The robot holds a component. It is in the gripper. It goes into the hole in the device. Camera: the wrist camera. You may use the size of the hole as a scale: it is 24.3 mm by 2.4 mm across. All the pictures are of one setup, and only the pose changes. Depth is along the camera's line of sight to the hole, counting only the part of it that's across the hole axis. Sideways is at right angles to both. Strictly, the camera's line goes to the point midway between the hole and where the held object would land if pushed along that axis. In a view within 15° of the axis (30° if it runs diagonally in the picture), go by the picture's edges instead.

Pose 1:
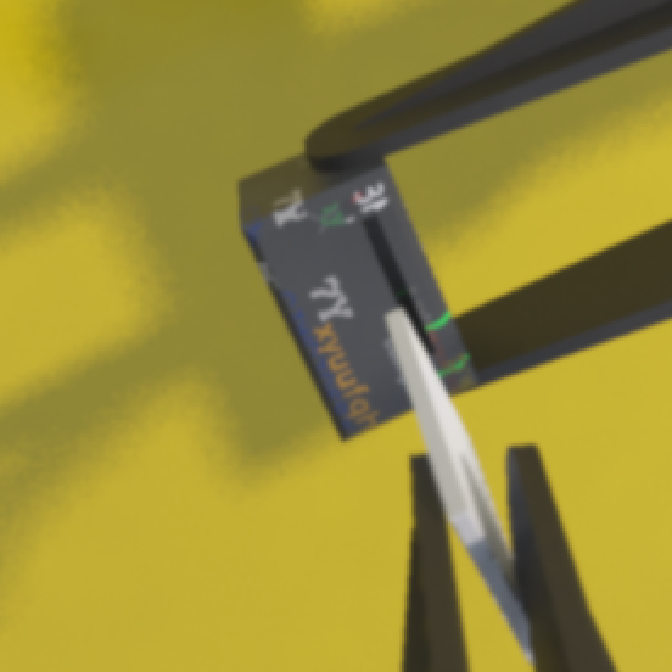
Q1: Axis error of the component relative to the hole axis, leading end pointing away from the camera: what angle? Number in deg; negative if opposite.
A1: -9

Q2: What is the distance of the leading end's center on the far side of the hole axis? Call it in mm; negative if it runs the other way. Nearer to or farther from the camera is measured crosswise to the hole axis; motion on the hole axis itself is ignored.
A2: +0.1

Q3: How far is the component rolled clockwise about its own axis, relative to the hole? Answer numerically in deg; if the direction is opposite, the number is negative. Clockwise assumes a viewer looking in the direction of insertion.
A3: -3

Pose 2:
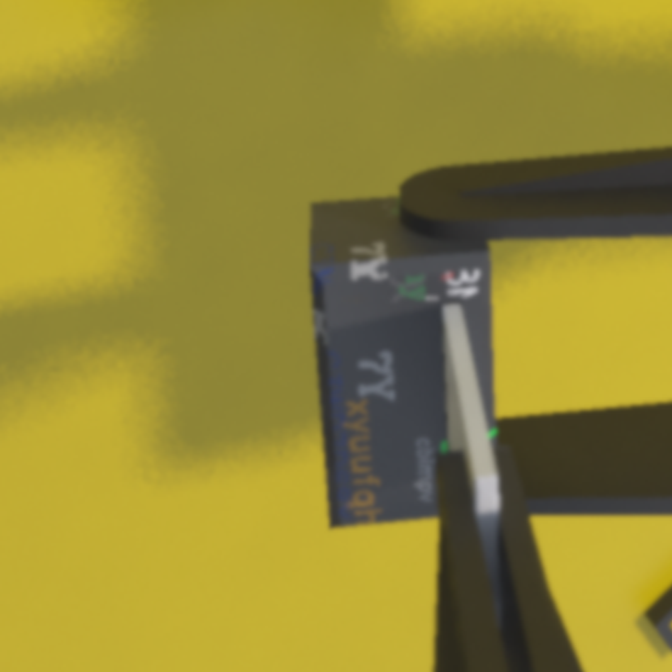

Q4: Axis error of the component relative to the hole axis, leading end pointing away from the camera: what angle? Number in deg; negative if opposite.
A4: 0

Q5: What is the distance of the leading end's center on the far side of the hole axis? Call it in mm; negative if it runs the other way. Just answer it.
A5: 0.0

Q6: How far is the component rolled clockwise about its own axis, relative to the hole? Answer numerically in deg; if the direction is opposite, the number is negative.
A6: 0

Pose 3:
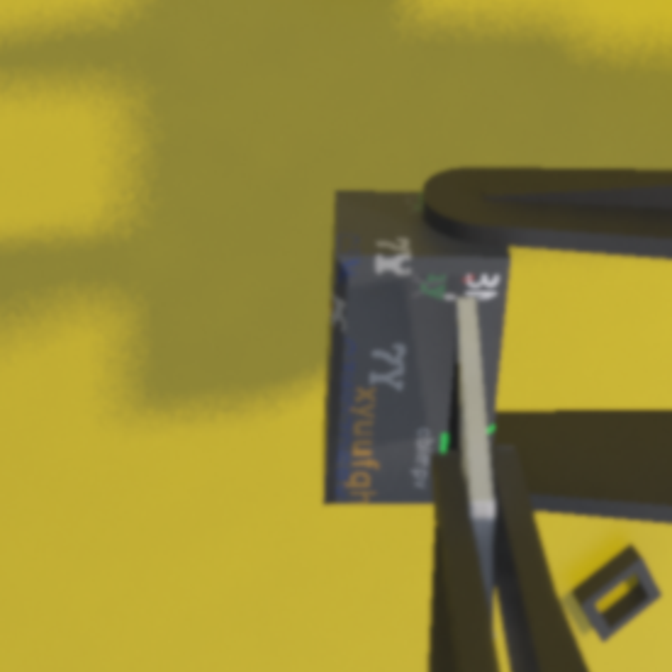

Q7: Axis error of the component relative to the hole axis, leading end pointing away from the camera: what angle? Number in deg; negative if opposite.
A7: -3

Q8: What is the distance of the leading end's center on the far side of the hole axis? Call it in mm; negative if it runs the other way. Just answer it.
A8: -4.6

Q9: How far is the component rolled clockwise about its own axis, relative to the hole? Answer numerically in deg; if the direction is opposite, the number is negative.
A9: -6

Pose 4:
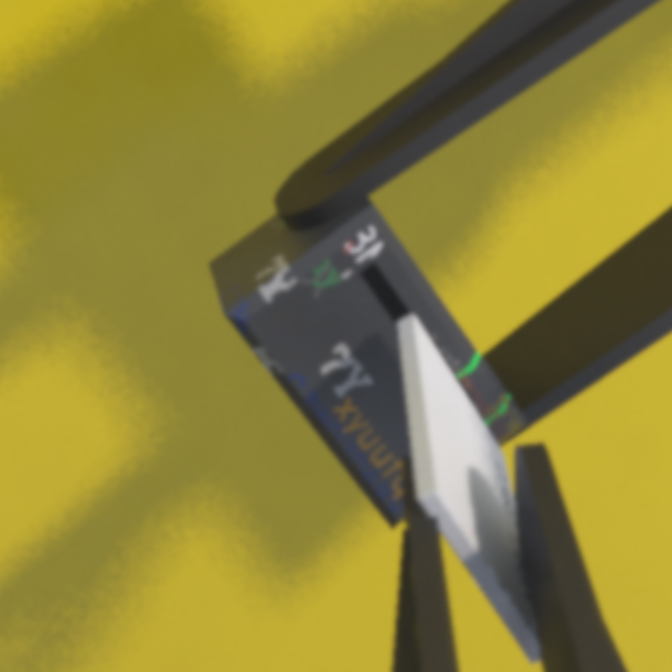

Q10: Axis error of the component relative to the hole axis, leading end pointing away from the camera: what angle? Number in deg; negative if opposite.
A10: 0

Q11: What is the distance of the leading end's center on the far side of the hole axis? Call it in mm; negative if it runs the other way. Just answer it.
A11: +6.9

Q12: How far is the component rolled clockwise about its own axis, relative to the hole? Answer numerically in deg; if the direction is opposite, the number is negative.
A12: +3

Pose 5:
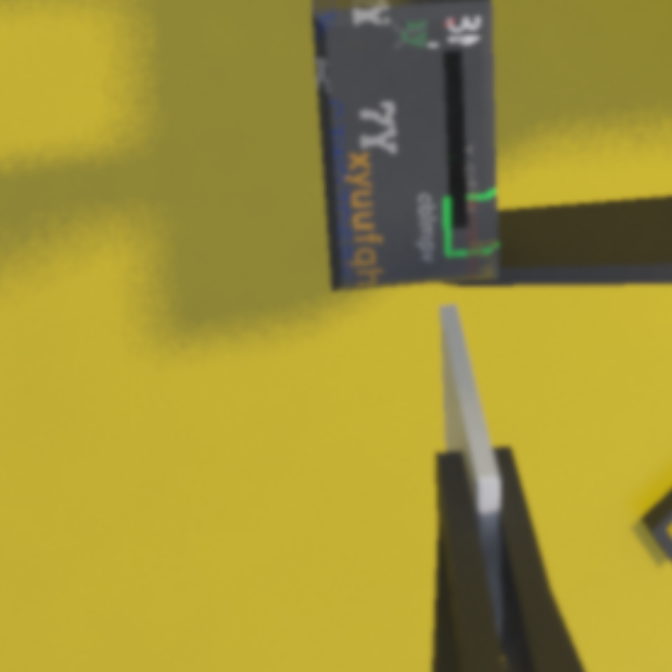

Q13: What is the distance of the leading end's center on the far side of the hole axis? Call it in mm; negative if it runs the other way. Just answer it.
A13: +28.6

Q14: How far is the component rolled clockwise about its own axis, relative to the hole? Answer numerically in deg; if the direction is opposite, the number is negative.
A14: 0

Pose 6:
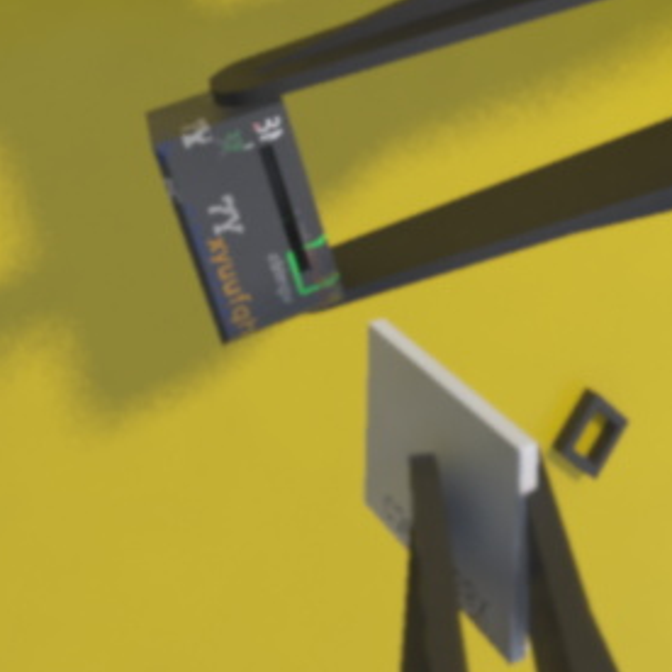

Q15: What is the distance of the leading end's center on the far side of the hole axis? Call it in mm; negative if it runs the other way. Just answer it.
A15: +3.4

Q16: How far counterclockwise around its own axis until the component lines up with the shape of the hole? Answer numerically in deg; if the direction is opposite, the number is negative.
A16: +18

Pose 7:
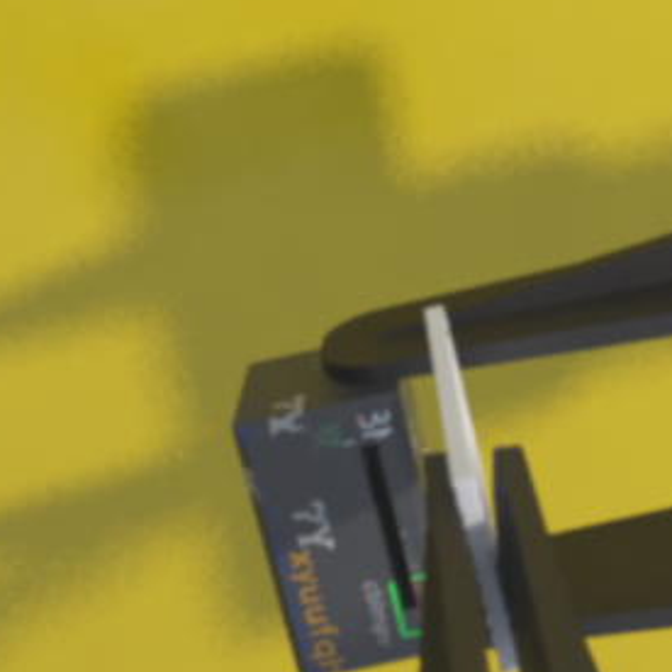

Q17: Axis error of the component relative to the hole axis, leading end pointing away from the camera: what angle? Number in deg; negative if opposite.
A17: -7

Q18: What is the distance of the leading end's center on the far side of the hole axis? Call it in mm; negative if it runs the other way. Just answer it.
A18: -20.9

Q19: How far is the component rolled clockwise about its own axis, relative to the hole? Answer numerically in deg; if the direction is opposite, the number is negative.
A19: 0

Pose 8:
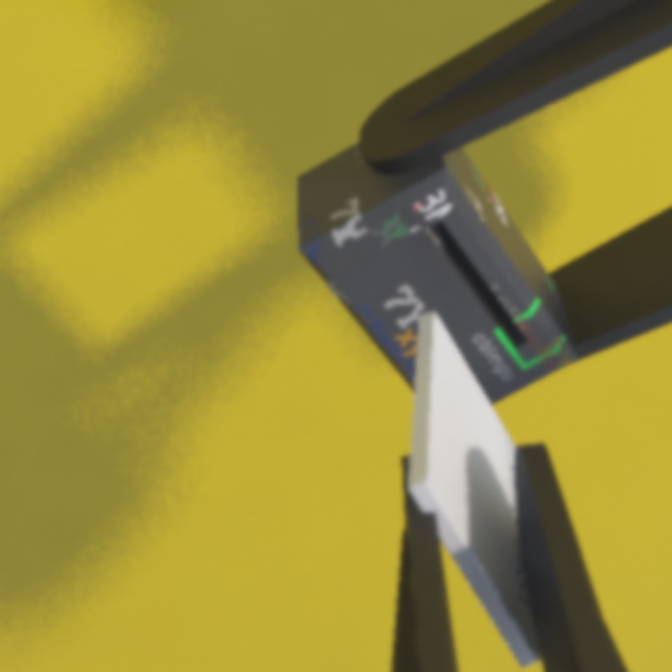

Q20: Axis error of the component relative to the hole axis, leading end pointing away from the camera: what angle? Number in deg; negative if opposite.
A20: +11

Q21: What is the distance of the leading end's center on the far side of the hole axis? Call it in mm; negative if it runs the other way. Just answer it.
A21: +5.6

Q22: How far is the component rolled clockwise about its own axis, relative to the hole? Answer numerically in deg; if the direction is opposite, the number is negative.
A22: +2
